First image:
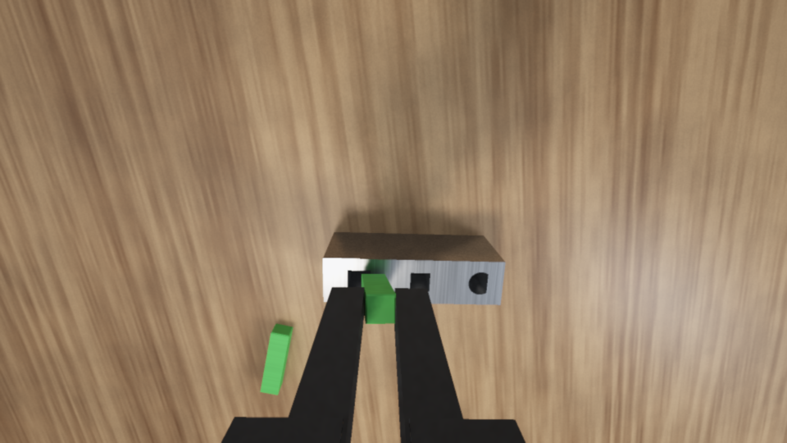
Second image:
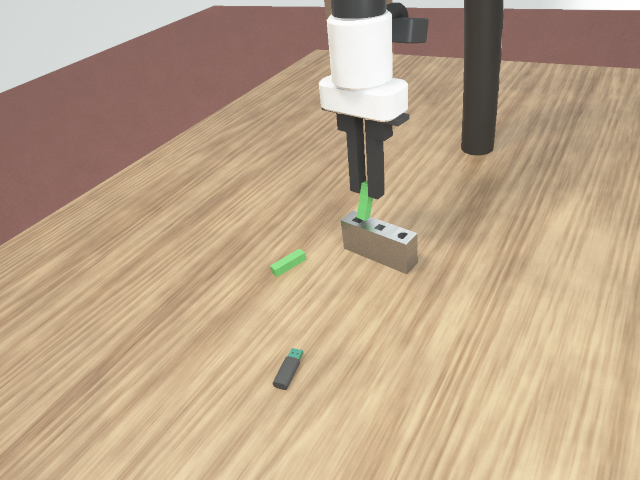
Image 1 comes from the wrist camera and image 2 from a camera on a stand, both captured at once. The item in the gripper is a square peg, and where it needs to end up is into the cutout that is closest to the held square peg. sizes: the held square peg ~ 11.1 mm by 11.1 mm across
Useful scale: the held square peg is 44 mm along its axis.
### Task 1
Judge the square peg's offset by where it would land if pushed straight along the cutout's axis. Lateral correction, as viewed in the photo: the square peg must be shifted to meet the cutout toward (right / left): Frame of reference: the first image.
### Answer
Left
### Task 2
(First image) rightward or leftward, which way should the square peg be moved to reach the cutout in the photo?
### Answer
leftward
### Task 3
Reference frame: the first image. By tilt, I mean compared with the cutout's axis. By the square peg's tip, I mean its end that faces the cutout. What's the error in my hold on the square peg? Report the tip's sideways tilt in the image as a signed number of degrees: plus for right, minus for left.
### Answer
-3.9°
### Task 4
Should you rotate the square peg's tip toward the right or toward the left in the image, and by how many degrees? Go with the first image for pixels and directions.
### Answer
Toward the right, 3.9°
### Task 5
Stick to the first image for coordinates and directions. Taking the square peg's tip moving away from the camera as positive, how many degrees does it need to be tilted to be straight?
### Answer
-14.0°
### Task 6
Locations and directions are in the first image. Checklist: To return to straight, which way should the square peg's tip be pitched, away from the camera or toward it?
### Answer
The tip should be pitched 14.0° toward the camera.
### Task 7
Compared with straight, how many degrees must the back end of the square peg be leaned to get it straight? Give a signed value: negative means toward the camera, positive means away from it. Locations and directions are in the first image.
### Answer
+14.0°
